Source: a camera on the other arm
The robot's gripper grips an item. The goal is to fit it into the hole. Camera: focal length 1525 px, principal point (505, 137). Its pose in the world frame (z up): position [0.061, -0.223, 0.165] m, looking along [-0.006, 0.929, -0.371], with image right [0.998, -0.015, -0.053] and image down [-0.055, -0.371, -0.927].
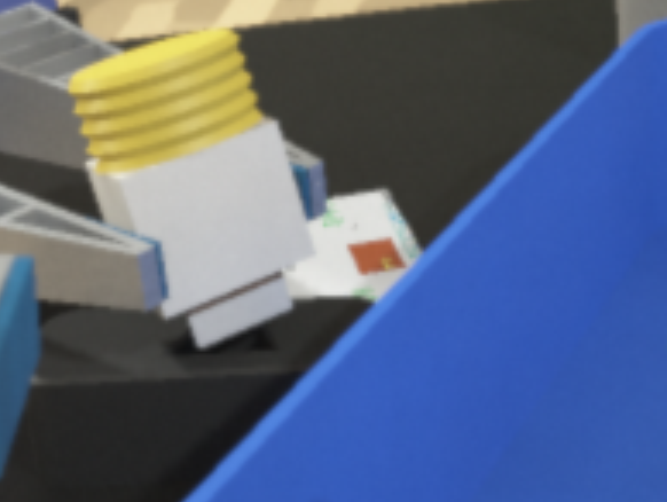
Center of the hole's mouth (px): (224, 336)
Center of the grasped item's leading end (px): (237, 322)
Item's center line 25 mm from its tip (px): (197, 196)
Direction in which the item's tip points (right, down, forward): [0.24, 0.93, 0.26]
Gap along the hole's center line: 2.8 mm
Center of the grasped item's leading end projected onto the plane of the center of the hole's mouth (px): (239, 335)
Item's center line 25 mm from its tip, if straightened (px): (220, 197)
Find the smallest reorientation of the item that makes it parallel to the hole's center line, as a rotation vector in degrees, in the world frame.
[6, 11, 0]
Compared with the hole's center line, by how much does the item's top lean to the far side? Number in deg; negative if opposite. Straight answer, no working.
8
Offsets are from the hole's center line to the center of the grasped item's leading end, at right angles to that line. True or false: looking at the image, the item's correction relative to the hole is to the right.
False
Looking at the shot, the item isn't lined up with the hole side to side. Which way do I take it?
Left
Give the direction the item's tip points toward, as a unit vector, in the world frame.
[0.19, -0.10, -0.98]
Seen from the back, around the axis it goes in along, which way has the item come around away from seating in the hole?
Counterclockwise
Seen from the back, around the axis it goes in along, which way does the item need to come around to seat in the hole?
Clockwise
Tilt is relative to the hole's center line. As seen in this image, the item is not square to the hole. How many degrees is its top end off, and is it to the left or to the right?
9 degrees, to the left
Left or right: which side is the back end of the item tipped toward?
Left
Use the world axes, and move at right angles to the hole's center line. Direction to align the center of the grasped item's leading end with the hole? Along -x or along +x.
-x
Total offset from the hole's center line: 2.8 mm
